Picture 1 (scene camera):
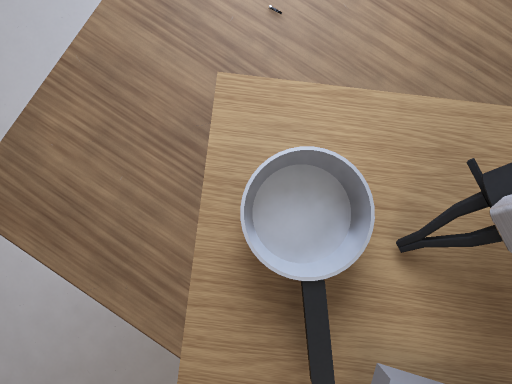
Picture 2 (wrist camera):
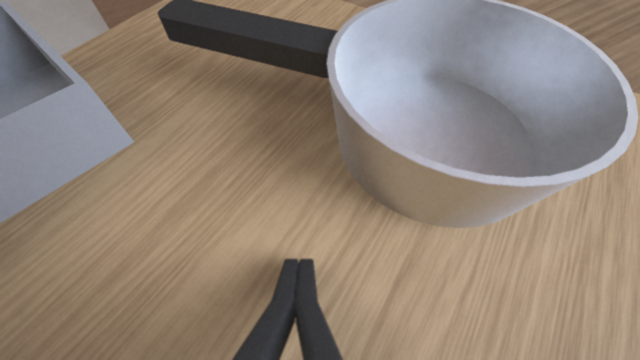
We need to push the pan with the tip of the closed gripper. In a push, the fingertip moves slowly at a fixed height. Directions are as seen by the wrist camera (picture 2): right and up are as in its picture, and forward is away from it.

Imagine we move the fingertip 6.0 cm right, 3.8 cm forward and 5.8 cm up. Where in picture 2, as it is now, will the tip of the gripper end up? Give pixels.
(409, 147)

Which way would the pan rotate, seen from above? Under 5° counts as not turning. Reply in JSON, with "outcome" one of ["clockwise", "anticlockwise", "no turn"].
{"outcome": "no turn"}

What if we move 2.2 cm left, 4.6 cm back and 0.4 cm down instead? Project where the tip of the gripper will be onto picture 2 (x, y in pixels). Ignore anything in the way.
(210, 335)

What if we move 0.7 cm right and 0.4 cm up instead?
(314, 262)
